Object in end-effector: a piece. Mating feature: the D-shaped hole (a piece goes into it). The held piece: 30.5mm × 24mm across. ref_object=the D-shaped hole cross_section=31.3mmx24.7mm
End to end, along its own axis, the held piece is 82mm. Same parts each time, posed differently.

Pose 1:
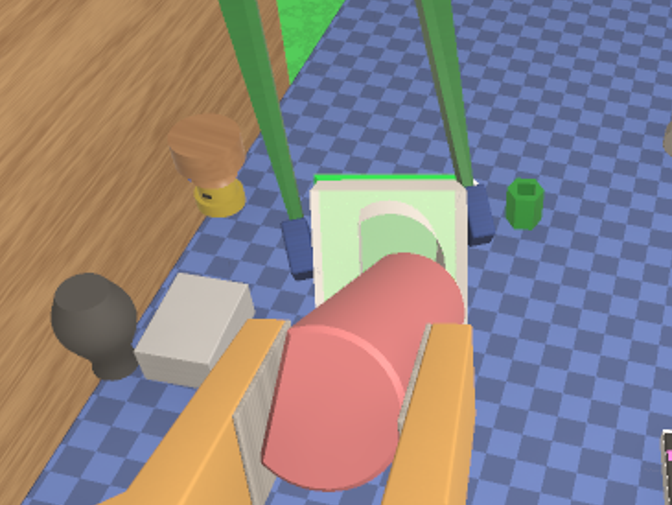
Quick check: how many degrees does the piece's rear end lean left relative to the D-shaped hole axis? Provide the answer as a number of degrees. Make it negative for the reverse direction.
12.5
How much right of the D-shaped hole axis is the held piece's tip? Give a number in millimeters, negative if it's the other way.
3
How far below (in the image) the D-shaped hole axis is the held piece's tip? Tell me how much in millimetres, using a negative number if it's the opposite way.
6
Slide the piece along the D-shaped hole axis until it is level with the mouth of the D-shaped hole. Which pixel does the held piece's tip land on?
(403, 288)
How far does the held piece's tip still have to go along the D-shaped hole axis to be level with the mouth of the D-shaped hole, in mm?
Can't tell exactly when looking along the axis: probably 7 to 34 mm. A side view would help.

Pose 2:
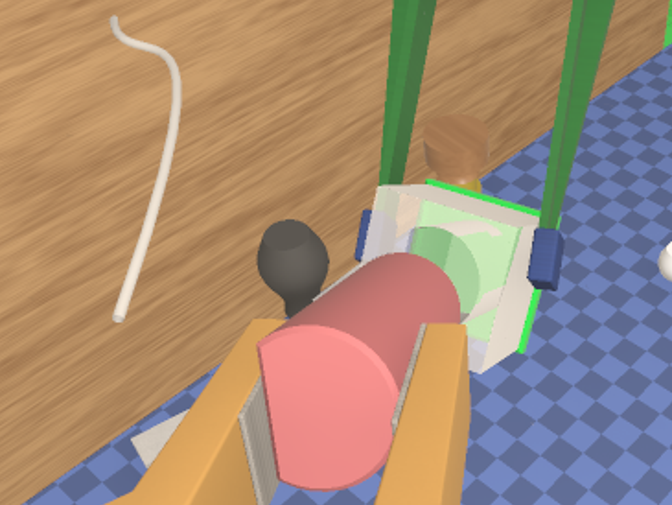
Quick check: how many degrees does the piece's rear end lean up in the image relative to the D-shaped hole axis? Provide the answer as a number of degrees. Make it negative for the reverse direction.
-7.7
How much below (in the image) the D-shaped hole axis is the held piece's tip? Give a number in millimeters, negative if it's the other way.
6
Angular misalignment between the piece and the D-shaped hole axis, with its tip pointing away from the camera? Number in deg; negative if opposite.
10.6
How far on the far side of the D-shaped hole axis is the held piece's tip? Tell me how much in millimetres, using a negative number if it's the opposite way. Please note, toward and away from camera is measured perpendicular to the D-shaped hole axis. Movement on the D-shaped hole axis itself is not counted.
-3
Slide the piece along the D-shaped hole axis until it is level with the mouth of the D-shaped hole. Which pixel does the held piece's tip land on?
(443, 295)
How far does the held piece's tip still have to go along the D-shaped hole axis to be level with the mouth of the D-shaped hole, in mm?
30 mm

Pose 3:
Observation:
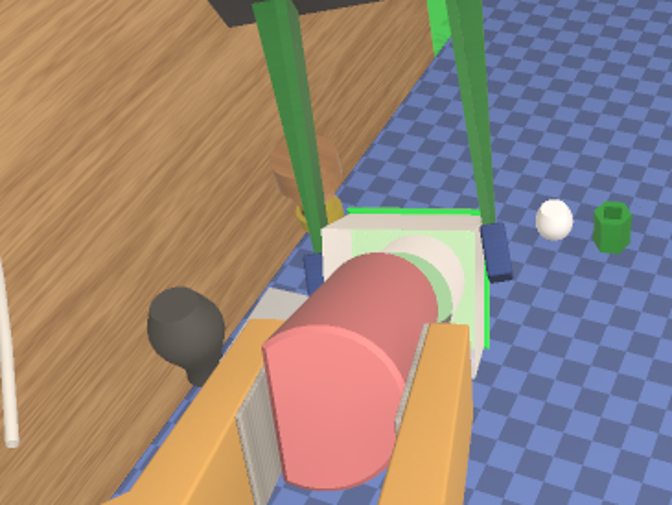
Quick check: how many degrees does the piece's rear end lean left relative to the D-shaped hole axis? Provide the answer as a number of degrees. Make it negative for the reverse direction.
-3.4
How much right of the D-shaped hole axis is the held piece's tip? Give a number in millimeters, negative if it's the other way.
0
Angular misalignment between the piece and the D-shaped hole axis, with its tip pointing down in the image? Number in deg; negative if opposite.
0.0
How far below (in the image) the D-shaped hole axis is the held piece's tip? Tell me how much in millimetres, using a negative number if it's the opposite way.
-5
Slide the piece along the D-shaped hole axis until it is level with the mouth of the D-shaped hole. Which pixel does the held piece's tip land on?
(397, 288)
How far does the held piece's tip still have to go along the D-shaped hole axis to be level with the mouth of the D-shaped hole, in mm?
29 mm
